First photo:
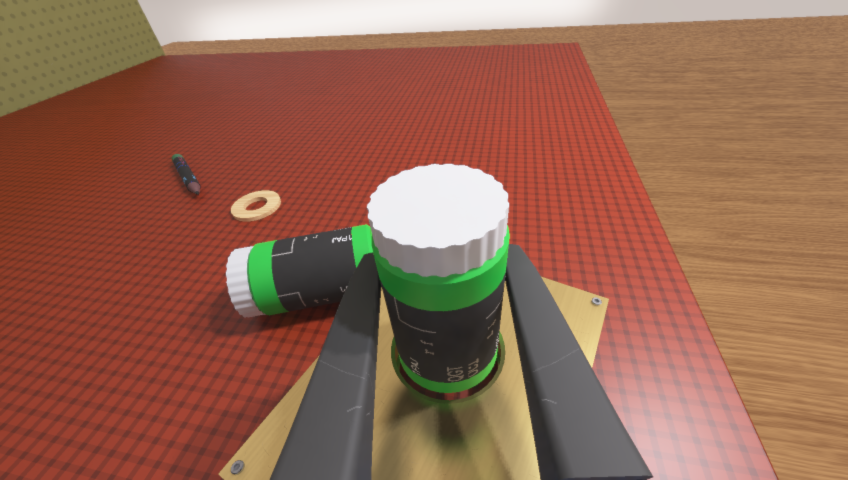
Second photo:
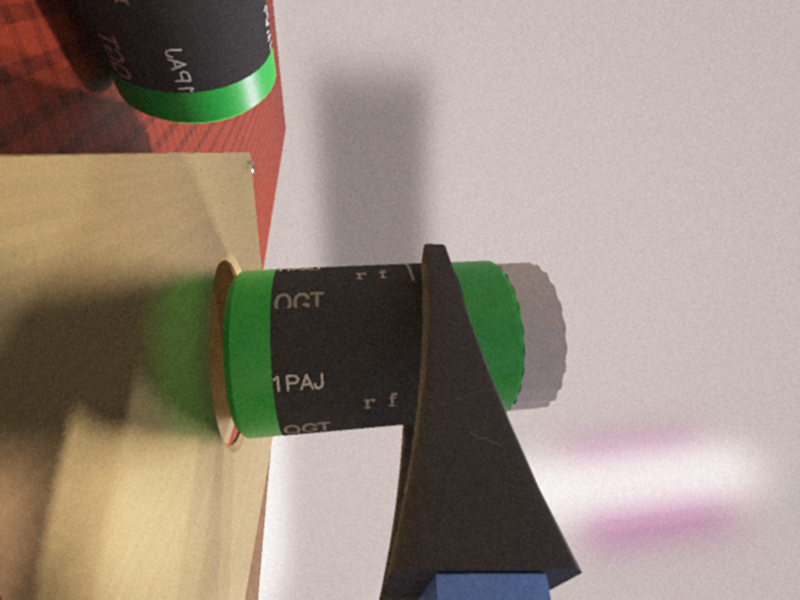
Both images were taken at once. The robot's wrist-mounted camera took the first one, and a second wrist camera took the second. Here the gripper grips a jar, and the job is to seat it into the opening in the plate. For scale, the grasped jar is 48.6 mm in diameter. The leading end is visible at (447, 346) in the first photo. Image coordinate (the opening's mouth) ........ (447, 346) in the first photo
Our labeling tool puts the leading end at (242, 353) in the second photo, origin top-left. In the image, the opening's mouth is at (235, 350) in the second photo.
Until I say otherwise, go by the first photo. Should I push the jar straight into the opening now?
Yes. It's lined up and straight, so slide it straight in.
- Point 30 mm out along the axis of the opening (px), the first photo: (445, 309)
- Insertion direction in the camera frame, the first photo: [0.07, 0.75, 0.66]
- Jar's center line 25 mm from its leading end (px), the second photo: (328, 347)
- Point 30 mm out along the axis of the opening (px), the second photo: (338, 343)
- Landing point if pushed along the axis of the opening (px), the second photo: (235, 353)
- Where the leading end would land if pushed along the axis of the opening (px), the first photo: (447, 348)
